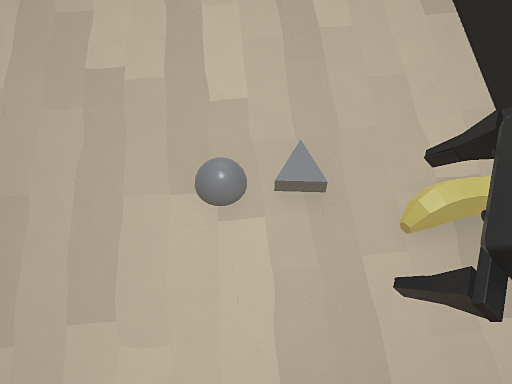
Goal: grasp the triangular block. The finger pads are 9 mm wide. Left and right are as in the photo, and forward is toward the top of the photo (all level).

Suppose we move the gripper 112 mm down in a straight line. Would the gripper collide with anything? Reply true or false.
false
